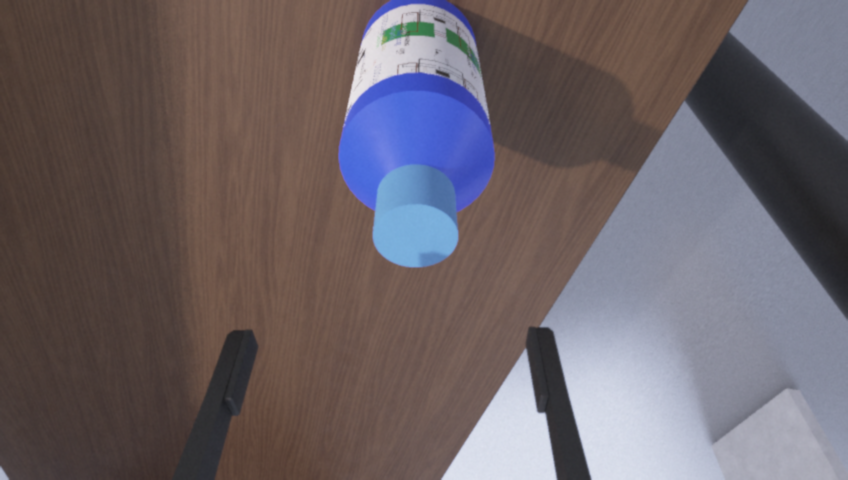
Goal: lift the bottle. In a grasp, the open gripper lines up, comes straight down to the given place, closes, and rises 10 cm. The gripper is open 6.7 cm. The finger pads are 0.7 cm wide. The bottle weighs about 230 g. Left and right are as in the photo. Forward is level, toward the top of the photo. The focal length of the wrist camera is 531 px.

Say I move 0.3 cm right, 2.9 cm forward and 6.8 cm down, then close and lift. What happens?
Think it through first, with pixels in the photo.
Open fingertips: [296, 98] and [516, 95]
Their height above the table: 12.5 cm
Way in: clear.
Between the pads: nothing. They close 2.3 cm to the side of it.
Answer: The fingers miss it, and close on air.

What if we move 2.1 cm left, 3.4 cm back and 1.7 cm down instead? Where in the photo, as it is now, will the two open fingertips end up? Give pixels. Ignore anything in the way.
[226, 358] and [438, 356]

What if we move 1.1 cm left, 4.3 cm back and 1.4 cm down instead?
[259, 382] and [467, 380]

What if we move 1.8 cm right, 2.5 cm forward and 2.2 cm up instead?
[294, 350] and [657, 347]
